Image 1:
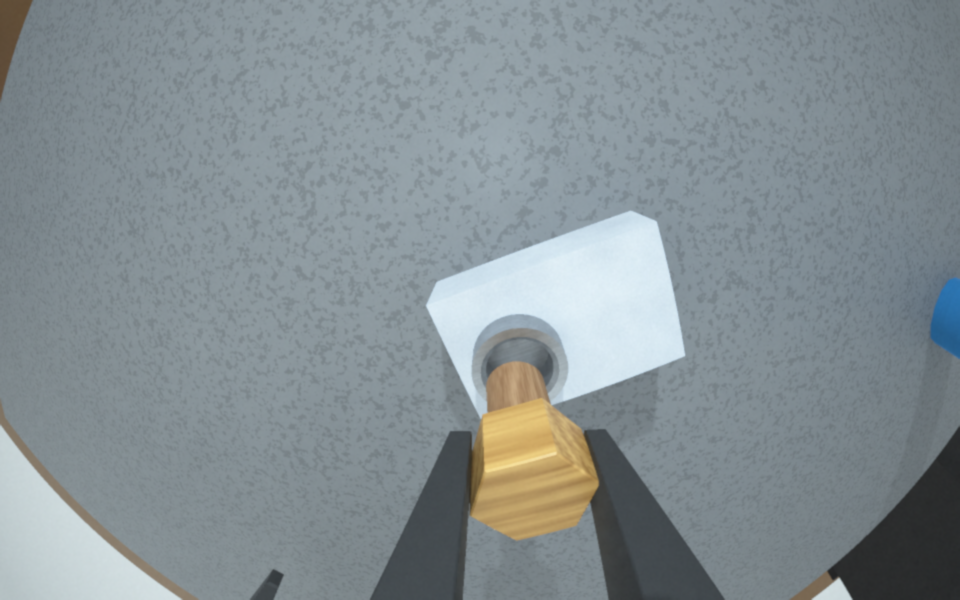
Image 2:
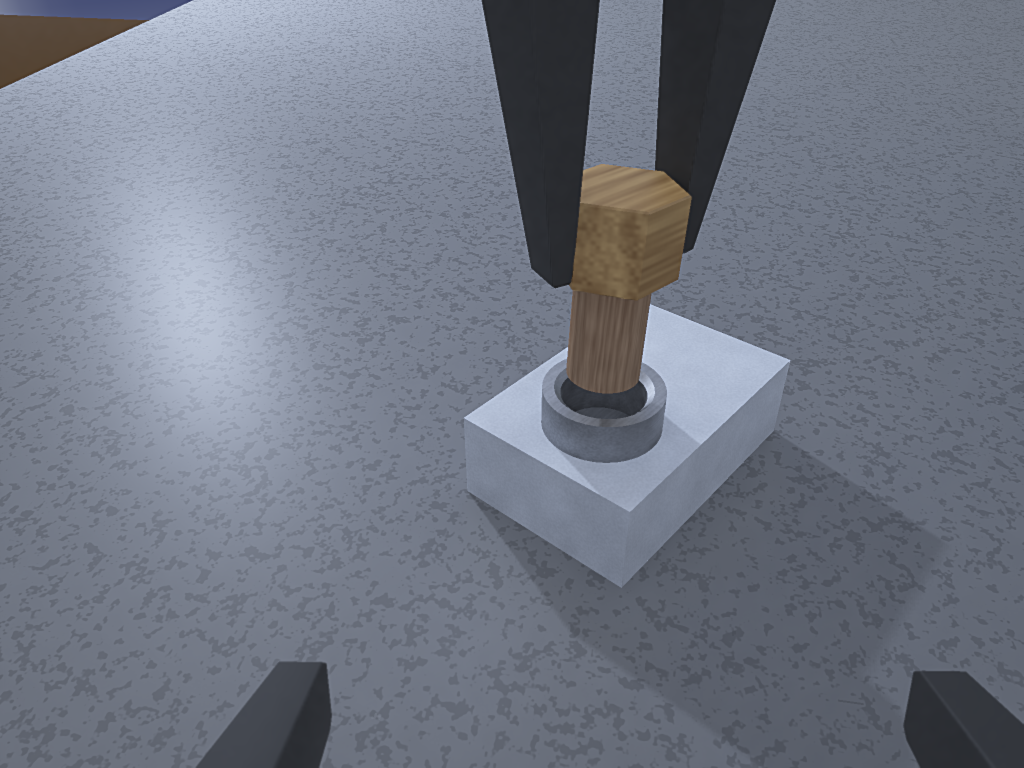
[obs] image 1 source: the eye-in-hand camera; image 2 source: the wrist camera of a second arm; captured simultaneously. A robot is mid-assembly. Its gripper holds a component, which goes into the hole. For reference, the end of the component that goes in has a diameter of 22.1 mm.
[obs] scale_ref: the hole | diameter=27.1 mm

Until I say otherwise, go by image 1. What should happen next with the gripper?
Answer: Tilt the component's back end 3° left, pivoting on its tip. Move the component 2.5 mm right. Then push it straight in.
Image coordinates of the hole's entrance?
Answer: (520, 372)
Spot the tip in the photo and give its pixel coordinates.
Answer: (515, 387)
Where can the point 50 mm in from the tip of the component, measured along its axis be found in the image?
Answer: (531, 480)
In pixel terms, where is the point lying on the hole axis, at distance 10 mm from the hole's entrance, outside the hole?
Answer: (521, 385)
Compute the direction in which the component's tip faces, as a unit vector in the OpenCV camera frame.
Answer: [-0.01, -0.33, 0.94]
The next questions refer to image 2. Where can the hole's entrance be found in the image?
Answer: (604, 387)
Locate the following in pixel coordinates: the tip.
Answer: (602, 372)
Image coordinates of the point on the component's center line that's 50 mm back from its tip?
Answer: (620, 217)
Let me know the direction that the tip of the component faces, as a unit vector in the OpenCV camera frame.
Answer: [-0.03, 0.82, 0.57]
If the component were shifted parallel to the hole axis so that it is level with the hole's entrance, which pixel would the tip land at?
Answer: (601, 393)
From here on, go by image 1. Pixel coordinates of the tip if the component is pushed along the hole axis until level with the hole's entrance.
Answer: (514, 376)
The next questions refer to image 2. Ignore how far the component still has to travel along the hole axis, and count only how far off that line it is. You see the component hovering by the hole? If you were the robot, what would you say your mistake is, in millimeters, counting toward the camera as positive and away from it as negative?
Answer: +2.8 mm
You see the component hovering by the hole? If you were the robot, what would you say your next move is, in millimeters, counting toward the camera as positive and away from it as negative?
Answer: -2.8 mm
